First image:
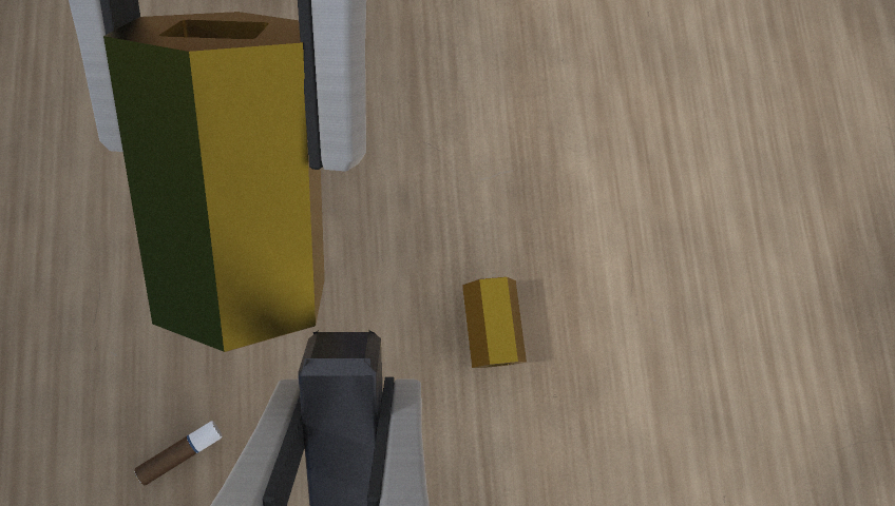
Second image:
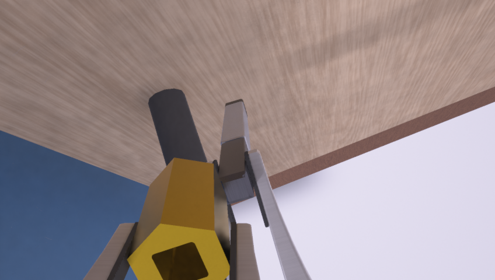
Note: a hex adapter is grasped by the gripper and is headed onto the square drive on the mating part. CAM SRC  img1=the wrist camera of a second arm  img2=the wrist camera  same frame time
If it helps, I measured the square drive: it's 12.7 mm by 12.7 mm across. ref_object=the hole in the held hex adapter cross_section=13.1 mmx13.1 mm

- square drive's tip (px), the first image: [340, 344]
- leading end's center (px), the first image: [243, 302]
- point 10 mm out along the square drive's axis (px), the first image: [337, 290]
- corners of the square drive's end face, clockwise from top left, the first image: [313, 329], [374, 329], [369, 361], [304, 361]
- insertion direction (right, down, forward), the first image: [0.00, 0.92, 0.39]
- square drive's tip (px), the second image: [235, 189]
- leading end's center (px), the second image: [188, 190]
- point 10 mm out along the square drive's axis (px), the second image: [235, 200]
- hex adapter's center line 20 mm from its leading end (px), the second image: [185, 217]
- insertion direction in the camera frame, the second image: [-0.02, -0.29, 0.96]
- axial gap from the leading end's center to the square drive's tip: 4.4 mm
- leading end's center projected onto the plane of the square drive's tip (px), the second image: [189, 185]
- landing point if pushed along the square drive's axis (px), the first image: [246, 324]
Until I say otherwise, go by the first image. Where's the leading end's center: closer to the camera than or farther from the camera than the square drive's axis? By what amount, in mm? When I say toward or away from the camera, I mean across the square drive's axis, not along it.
10.7 mm farther
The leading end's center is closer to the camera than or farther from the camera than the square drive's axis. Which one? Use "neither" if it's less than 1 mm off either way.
farther
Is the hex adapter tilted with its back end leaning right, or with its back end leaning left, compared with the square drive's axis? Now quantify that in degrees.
1° right
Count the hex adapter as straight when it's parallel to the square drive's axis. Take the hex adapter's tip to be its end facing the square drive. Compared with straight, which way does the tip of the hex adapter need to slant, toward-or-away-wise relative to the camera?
Toward the camera
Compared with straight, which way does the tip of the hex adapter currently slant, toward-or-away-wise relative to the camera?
Away from the camera
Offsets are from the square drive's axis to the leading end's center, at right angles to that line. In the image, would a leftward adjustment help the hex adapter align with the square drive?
No
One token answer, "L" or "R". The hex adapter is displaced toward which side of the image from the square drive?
L
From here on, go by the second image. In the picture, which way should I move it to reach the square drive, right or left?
right
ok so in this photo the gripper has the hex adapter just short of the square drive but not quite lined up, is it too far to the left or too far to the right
too far to the left
